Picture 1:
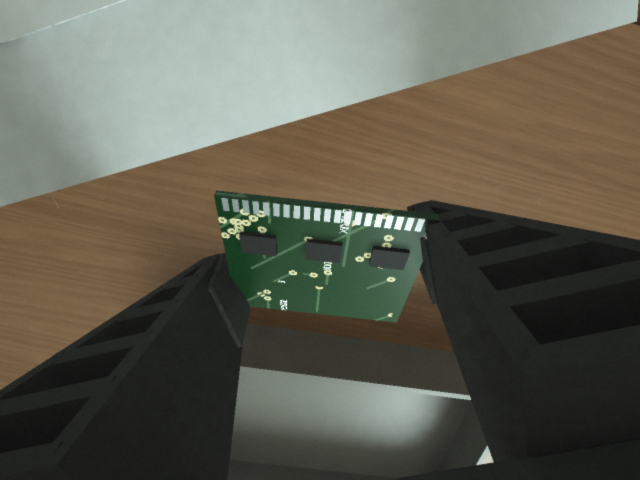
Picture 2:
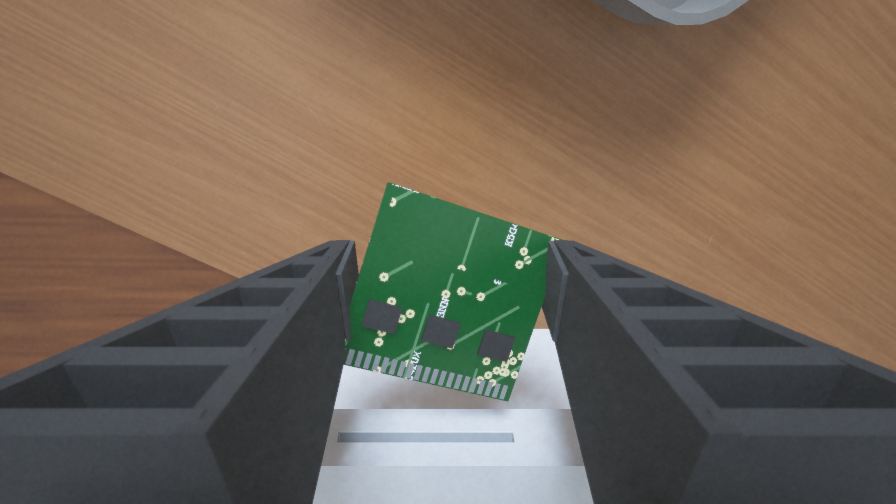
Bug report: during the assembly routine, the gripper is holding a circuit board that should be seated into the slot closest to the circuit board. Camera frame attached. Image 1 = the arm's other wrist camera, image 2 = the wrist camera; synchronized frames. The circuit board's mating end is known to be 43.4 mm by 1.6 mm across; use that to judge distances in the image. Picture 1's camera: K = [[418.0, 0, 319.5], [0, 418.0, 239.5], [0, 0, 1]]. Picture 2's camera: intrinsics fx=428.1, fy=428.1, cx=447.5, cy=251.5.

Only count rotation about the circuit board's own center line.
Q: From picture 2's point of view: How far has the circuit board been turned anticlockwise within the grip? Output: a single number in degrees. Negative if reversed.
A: 12

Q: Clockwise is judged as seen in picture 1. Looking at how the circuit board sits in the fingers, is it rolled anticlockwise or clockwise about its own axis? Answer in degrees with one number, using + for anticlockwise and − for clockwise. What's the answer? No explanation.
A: -12

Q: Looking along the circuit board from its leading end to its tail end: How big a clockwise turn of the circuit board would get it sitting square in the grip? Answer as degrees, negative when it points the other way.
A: -12
